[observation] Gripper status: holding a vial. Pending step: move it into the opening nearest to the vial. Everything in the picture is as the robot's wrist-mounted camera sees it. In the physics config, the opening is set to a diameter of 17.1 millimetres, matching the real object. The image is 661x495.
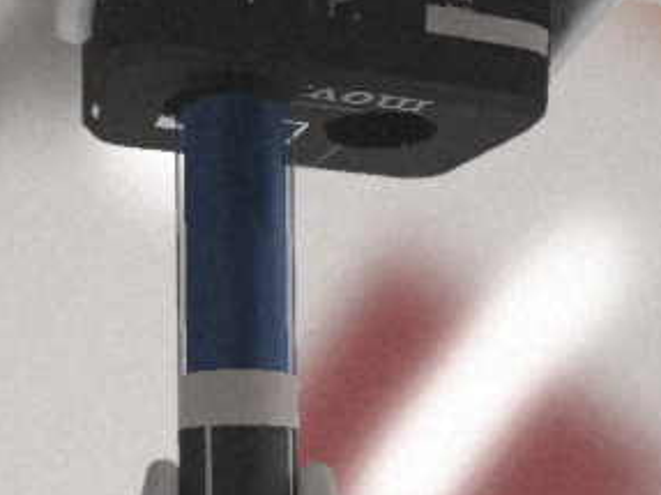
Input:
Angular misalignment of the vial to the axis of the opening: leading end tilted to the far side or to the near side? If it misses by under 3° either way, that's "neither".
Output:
Far side
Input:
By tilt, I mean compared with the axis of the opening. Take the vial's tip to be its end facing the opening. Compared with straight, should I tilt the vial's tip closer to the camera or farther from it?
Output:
Closer to the camera.
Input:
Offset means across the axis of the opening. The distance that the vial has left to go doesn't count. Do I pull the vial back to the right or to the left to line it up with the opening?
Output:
left
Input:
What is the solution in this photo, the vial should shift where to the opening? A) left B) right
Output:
A
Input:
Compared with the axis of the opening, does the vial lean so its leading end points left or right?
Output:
Left
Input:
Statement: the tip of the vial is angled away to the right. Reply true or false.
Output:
false
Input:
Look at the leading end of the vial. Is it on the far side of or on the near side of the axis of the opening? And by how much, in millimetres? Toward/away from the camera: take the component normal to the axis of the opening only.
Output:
Near side, 8.0 mm
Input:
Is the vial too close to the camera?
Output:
Yes.
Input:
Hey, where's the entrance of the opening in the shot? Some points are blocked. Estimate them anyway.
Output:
(223,111)
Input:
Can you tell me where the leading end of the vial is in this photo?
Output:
(234,116)
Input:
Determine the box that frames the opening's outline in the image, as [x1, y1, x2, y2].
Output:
[162, 88, 283, 131]
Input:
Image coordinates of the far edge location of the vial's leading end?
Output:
(233,139)
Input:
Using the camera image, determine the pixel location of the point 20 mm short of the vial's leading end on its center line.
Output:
(235,267)
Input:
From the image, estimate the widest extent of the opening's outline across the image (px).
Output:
121 px
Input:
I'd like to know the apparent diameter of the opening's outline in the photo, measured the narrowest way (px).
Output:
42 px
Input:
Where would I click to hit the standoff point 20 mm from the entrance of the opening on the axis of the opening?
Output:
(220,257)
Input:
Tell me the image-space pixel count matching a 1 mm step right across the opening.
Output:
7.1
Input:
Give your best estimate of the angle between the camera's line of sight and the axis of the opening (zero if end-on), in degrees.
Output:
71.6°
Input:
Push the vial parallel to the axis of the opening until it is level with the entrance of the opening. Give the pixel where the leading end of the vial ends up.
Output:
(234,91)
